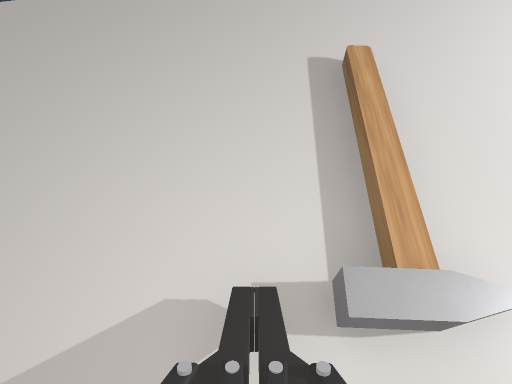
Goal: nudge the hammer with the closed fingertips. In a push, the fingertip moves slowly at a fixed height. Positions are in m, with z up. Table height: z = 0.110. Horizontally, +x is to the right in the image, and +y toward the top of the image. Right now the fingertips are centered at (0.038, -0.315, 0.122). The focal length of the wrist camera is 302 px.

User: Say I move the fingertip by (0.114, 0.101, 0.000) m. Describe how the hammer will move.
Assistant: It slides, and turns clockwise by about 35° (seen from above).

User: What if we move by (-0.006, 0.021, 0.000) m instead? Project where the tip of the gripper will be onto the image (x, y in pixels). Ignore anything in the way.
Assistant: (243, 262)

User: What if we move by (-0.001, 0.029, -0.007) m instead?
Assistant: (253, 253)

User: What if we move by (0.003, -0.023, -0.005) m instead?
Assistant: (260, 356)
